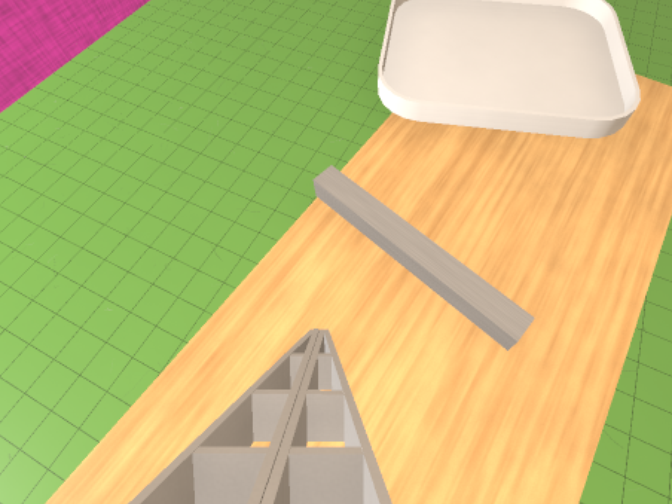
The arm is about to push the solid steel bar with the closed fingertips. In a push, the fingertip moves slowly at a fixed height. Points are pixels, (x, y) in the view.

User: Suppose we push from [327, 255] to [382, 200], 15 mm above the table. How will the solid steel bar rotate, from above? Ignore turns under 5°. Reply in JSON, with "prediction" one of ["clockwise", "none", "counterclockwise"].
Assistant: {"prediction": "clockwise"}
